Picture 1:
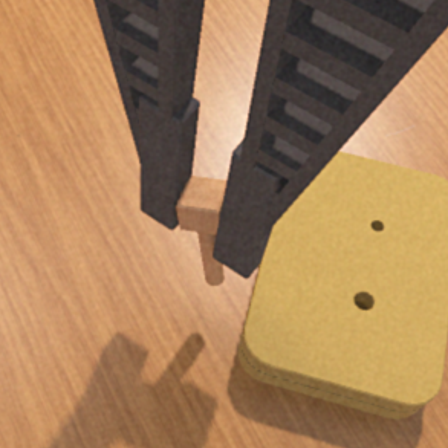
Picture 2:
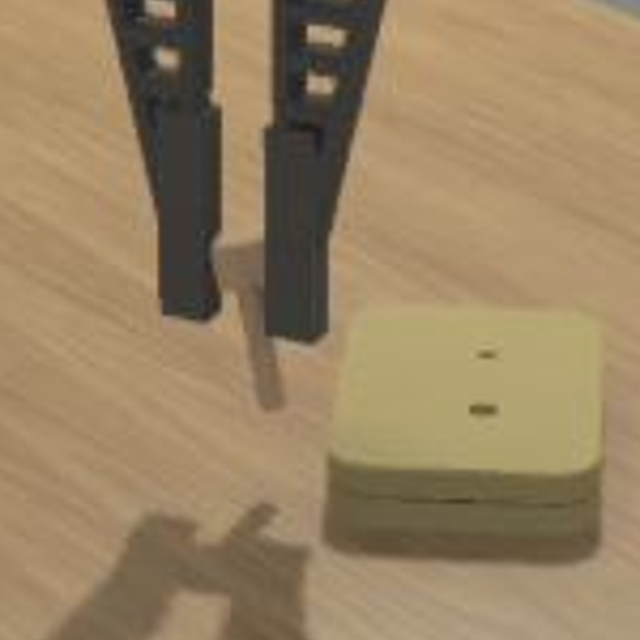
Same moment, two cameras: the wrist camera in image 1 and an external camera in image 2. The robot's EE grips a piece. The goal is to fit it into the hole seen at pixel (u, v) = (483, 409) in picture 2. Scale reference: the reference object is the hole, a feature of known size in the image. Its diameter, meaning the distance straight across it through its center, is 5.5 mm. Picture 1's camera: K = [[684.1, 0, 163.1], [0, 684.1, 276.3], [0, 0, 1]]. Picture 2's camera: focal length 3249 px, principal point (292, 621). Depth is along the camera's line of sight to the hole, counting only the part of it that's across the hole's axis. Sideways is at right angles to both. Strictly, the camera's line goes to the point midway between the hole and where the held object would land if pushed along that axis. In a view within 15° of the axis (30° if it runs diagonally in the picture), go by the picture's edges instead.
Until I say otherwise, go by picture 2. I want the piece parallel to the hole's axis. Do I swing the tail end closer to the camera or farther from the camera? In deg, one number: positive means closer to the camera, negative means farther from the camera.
6

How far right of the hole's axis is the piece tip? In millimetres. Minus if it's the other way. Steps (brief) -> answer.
Tip at (273, 406), hole at (483, 409)
Gap along the axis ≈ 2.0 mm
Pushed straight in, it lands at (273, 415)
Its miss has a component of 209.4 px left
Scale that way ≈ 5.26 px/mm
Offset = 209.4 / 5.26 = 39.8 mm
=> -39.8

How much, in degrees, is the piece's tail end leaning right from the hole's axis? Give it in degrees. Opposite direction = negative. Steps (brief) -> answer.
Tip at (273, 406)
30 mm back along its center line: (242, 257)
If it were straight, that would be at (273, 260)
The difference has a component of 31.5 px left
At about 5.39 px/mm, that's 31.5 / 5.39 = 5.8 mm
Its tail end leans asin(5.8 / 30) = 11° that way, so its tip points right
=> -11

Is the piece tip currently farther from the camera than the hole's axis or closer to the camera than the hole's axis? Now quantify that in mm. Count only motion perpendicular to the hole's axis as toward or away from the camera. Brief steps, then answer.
Picture 2: tip at (273, 406), hole at (483, 409)
Picture 1: tip at (214, 278), hole at (364, 300)
Let g be the gap along the axis, d the offset away from picture 2's camera, and s the offset to the right in picture 2
s ≈ -39.9 mm
In picture 2 it looks -0.6 mm out along the axis: 0.89 g + 0.45 d + 0.02 s = -0.6
In picture 1 it looks -16.4 mm out along the axis: 0.5 g + 0.79 d + 0.36 s = -16.4
Solving: g = 2.2 mm, d = -4.0 mm
=> closer, 4.0 mm
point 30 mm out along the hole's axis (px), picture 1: (402, 245)
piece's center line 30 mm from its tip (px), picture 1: (204, 204)
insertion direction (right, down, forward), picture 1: [-0.03, 0.45, 0.89]
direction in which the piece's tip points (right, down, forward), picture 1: [0.14, 0.56, 0.82]
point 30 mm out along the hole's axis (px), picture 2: (488, 265)
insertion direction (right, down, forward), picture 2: [0.00, 0.86, 0.51]
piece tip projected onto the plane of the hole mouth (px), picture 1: (214, 281)
